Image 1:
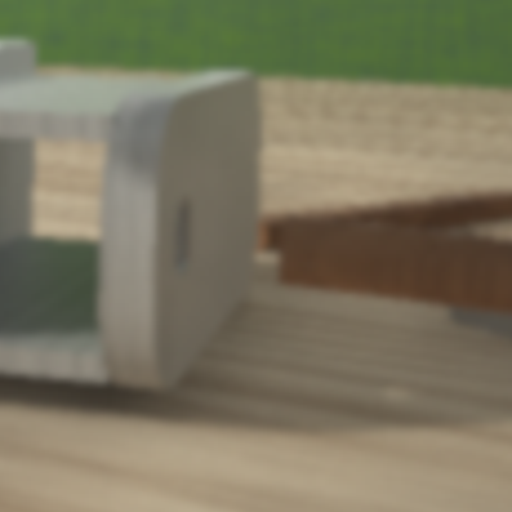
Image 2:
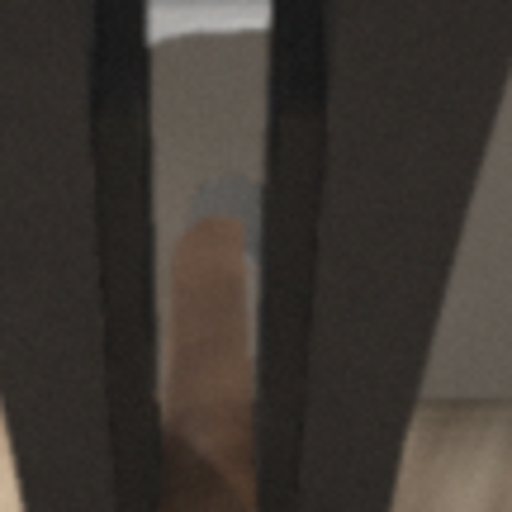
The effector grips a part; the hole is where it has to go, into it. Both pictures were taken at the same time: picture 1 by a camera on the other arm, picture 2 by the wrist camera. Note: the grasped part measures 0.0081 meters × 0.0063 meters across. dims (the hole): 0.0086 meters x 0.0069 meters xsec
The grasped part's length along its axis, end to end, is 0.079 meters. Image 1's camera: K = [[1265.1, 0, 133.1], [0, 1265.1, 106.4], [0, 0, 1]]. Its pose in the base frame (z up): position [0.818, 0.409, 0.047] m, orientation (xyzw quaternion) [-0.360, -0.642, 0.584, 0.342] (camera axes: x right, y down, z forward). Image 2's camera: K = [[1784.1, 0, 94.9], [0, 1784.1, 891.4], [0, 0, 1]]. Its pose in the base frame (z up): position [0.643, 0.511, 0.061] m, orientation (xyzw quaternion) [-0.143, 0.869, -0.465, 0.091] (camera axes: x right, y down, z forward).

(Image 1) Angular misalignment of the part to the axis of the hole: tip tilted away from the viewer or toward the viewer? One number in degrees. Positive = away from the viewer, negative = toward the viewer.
-1
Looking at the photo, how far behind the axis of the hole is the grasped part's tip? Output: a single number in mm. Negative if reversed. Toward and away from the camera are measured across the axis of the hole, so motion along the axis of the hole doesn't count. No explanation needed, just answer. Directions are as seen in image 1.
-1.3
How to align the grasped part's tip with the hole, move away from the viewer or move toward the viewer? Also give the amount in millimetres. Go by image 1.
1.3 mm away
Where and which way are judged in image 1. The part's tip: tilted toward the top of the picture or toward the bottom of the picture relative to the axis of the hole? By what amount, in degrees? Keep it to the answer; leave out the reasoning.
3 degrees up
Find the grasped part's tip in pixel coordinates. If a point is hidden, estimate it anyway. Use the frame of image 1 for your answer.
(283, 249)
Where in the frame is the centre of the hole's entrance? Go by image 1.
(183, 235)
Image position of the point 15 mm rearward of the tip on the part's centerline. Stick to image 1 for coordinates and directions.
(419, 265)
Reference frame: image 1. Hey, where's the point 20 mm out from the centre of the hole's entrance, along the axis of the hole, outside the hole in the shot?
(358, 247)
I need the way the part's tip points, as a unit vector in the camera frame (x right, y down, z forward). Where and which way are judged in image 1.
[-0.97, -0.09, 0.24]
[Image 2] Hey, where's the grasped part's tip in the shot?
(217, 261)
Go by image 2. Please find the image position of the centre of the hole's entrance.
(233, 223)
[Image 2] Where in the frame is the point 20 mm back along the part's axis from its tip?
(217, 339)
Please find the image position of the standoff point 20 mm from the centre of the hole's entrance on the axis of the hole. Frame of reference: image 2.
(233, 280)
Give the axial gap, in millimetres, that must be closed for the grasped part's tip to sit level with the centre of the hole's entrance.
11.9 mm
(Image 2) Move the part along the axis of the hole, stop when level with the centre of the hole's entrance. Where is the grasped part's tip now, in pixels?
(218, 229)
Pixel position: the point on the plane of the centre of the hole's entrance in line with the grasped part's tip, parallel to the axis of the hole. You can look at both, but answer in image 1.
(180, 242)
